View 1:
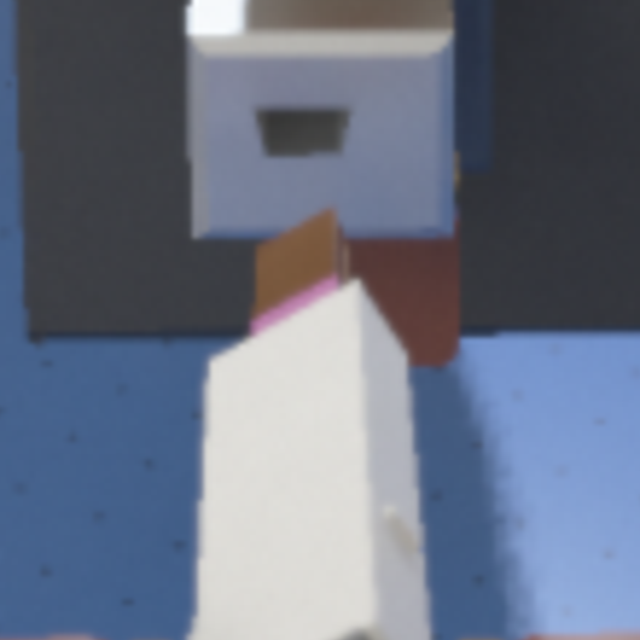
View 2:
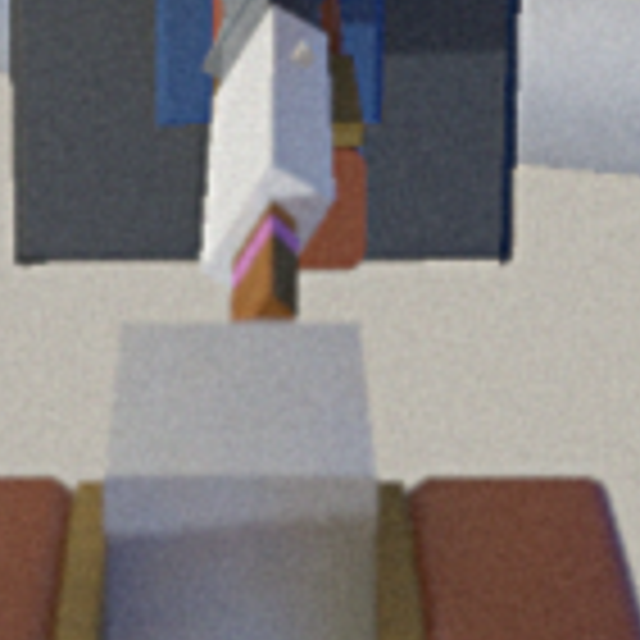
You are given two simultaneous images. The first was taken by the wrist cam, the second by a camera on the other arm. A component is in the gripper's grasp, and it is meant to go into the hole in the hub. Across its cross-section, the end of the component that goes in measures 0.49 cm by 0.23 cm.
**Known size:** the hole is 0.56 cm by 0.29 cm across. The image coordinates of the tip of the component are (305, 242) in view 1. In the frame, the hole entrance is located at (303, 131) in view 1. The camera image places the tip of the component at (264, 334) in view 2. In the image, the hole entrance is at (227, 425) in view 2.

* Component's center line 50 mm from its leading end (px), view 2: (271, 35)

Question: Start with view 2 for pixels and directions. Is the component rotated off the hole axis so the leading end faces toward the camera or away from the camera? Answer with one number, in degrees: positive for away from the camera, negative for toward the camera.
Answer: 0

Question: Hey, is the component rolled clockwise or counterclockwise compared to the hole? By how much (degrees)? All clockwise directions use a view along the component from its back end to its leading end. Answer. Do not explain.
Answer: Counterclockwise, 30°

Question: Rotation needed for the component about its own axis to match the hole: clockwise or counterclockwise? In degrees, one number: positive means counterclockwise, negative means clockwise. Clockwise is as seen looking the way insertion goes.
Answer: -30

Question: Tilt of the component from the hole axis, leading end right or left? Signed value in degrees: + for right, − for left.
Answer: -1
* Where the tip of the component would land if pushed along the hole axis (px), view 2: (266, 426)
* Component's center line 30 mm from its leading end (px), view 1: (310, 537)
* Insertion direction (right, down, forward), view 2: [0.00, 0.23, -0.97]
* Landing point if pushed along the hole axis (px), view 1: (304, 166)

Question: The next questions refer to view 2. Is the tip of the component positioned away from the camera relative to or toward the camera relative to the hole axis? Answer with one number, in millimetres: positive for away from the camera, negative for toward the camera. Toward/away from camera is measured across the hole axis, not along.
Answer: 0
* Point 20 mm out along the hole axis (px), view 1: (304, 282)
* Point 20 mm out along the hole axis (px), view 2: (229, 260)

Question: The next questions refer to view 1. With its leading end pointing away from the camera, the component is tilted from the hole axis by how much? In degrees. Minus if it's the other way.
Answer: -1
